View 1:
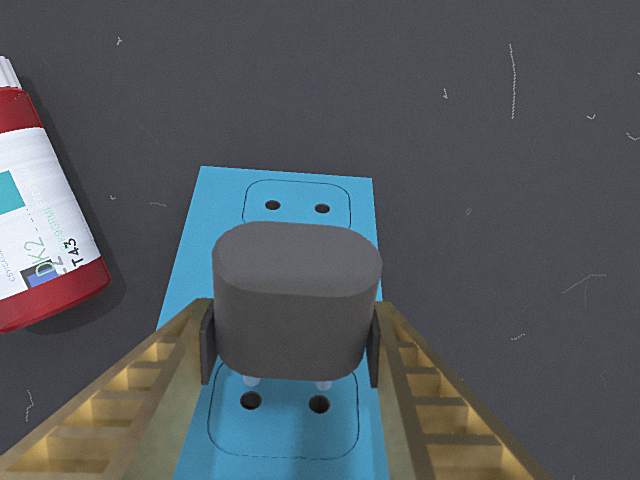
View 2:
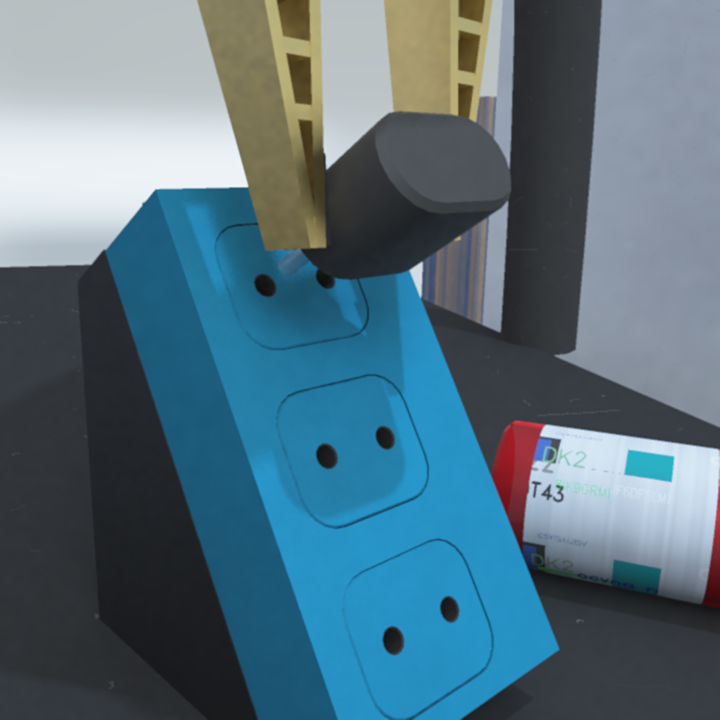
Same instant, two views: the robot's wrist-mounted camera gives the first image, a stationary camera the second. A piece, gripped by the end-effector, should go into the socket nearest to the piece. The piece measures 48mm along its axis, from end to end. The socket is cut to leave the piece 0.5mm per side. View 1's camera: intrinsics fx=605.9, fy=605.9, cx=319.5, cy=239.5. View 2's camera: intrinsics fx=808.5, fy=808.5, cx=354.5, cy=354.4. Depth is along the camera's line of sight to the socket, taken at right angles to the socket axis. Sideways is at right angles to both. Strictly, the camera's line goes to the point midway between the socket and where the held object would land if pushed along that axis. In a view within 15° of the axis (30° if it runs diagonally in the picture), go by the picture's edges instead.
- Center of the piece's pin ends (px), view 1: (287,382)
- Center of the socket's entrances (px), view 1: (285,402)
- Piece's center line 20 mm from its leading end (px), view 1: (291,335)
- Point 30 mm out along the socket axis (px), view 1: (290,333)
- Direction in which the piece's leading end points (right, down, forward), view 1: [-0.08, 0.74, 0.67]
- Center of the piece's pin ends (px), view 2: (316,265)
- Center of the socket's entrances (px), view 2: (296,281)
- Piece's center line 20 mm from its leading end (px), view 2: (366,225)
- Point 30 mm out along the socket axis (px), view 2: (369,224)
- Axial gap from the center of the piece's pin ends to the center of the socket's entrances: 9 mm
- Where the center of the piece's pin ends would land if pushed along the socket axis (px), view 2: (295,281)
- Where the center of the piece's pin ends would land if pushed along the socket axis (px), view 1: (286,402)
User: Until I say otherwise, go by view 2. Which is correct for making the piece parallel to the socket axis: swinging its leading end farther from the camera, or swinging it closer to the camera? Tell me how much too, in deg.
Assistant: 0.1° closer
